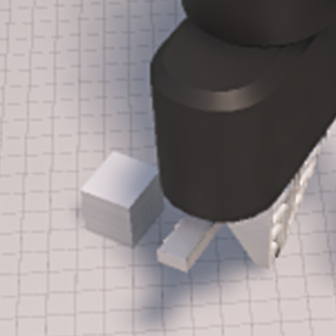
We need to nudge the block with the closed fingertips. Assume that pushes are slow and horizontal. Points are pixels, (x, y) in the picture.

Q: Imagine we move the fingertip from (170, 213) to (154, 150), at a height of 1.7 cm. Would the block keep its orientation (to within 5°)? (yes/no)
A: no
